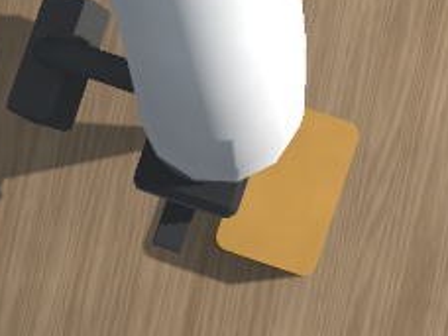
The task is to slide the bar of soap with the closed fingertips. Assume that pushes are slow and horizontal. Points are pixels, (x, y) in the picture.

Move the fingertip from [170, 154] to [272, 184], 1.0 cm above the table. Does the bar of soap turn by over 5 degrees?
No.
